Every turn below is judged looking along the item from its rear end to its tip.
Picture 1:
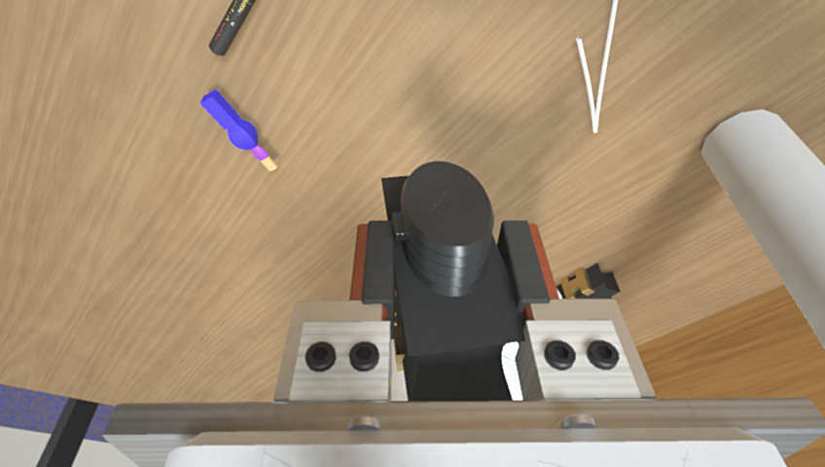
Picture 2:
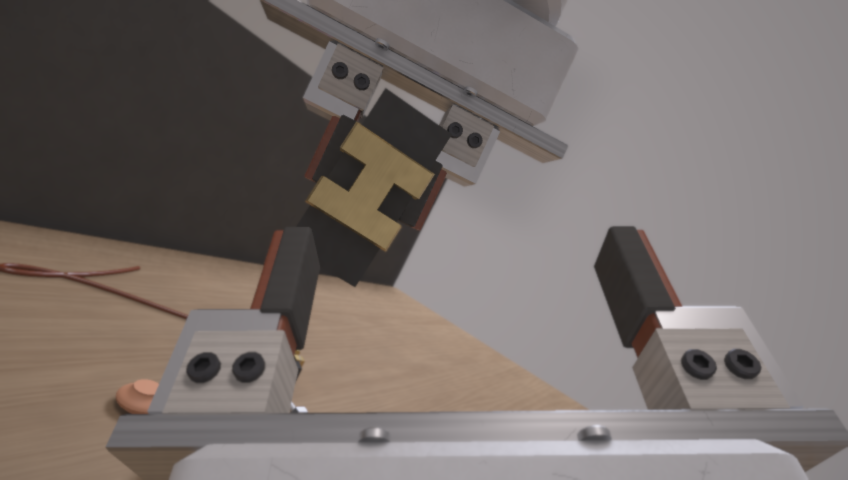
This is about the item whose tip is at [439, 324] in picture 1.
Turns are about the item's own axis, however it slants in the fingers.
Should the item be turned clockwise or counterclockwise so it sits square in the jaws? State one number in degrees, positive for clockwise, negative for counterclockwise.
+8
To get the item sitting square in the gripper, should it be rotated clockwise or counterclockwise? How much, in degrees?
8° clockwise
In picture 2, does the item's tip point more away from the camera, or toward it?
Toward
